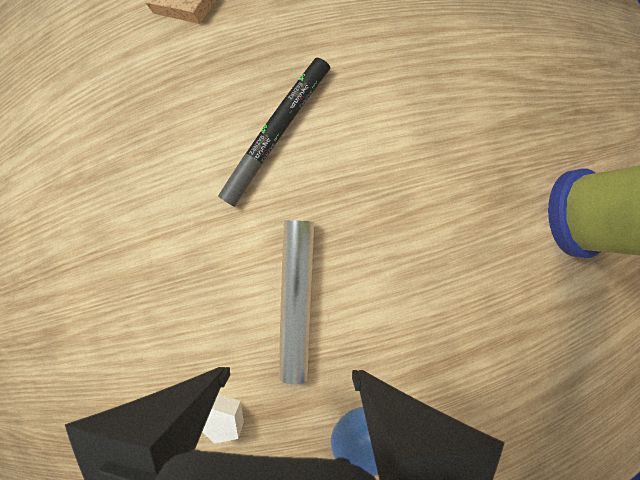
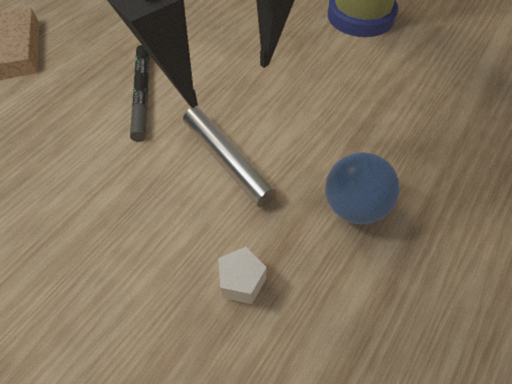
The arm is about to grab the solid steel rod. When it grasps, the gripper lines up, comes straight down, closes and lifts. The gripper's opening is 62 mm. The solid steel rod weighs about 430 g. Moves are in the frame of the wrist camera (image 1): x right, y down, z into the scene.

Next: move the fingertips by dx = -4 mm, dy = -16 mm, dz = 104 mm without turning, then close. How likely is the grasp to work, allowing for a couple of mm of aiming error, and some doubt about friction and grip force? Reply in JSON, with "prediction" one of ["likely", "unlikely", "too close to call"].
{"prediction": "likely"}

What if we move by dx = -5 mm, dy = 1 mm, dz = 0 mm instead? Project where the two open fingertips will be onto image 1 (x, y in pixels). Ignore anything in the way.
(221, 371) and (342, 375)

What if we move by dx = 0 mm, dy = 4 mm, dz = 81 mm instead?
(258, 335) and (341, 336)

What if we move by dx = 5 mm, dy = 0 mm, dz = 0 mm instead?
(239, 371) and (361, 373)

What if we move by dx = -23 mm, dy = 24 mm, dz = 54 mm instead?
(220, 371) and (309, 375)

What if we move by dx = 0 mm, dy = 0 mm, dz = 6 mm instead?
(233, 367) and (351, 369)

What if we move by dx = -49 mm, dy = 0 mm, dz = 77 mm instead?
(195, 328) and (275, 332)

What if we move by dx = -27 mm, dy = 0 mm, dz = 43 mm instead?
(207, 343) and (302, 347)

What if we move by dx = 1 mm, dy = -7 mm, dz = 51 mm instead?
(250, 332) and (346, 333)
